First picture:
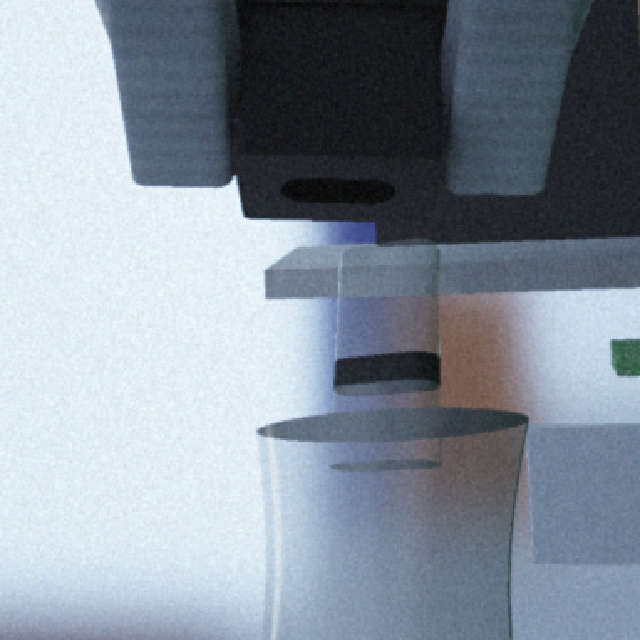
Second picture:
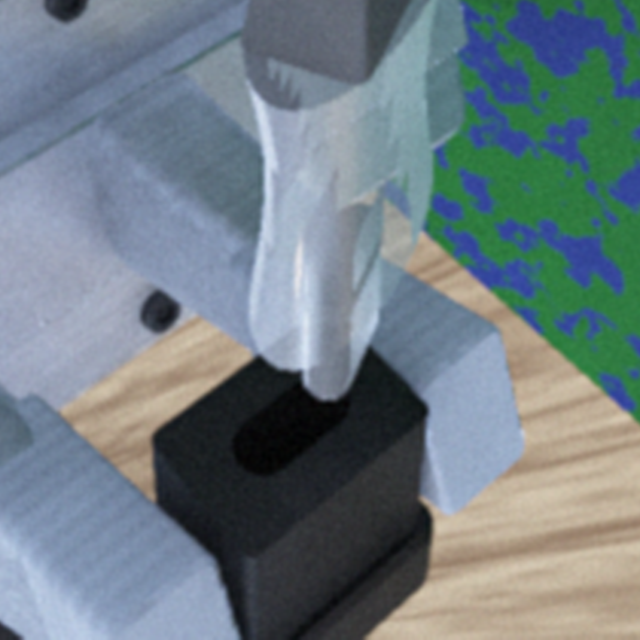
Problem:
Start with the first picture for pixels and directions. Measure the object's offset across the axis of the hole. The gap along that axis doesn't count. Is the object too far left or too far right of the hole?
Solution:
right

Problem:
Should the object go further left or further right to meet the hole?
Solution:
left

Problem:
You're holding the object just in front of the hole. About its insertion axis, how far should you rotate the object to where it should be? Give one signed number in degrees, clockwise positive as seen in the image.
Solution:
+27°

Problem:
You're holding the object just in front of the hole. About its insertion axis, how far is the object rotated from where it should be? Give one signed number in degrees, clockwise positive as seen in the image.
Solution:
-27°

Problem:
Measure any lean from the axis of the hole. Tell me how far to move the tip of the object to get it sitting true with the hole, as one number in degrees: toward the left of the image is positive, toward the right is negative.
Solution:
2°
